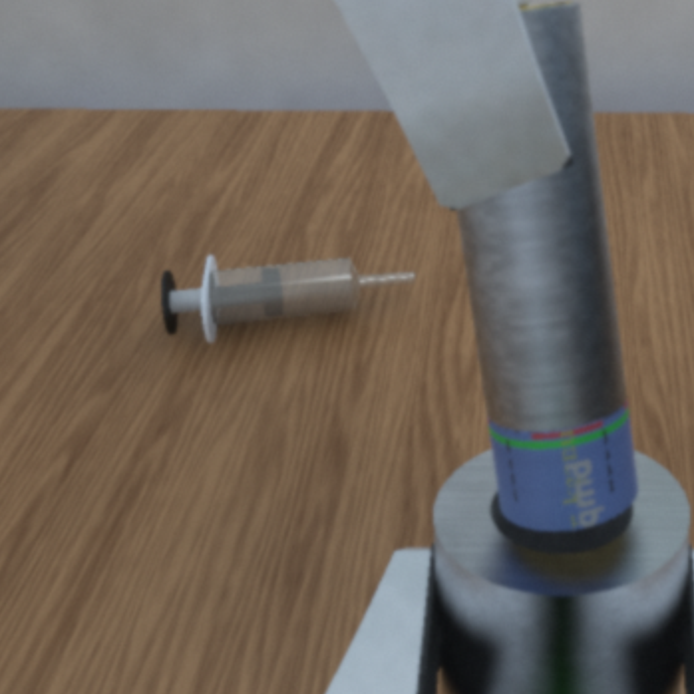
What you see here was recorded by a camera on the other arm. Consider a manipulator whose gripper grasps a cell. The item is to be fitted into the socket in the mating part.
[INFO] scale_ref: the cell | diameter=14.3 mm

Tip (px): (569, 498)
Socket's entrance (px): (562, 506)
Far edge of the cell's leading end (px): (570, 468)
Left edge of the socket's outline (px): (490, 506)
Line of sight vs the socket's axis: 54°
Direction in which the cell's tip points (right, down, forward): [0.12, 0.97, 0.19]
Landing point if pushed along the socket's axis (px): (569, 515)
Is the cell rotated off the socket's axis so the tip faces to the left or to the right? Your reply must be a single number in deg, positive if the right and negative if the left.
+7
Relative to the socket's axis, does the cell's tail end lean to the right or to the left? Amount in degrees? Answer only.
Left, 7°
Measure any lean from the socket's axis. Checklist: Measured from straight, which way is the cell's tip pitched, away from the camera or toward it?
The tip is pitched 9° toward the camera.
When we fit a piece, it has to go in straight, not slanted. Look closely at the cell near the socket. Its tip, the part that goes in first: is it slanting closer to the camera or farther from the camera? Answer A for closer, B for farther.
A
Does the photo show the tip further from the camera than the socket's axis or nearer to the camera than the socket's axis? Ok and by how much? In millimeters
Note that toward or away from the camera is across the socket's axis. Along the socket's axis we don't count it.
Nearer, 1 mm
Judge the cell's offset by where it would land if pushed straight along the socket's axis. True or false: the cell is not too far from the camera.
True
